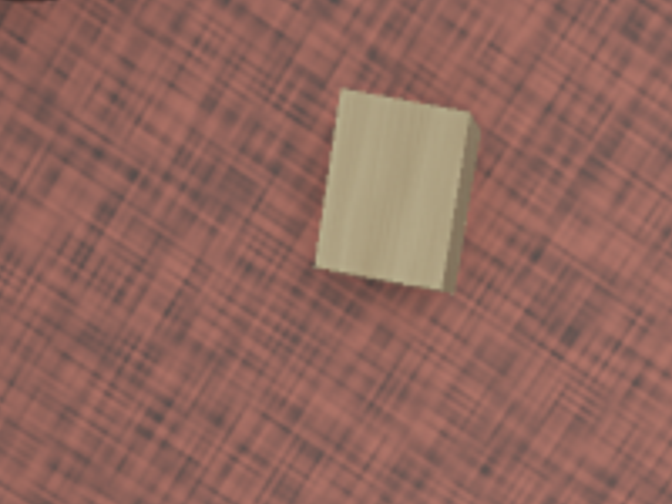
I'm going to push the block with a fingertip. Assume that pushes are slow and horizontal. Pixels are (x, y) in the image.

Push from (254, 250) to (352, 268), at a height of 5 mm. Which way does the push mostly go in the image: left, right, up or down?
right

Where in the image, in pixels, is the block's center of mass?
(400, 196)

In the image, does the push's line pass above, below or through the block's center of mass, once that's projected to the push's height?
Below it

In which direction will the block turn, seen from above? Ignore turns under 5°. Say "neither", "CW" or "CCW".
CCW
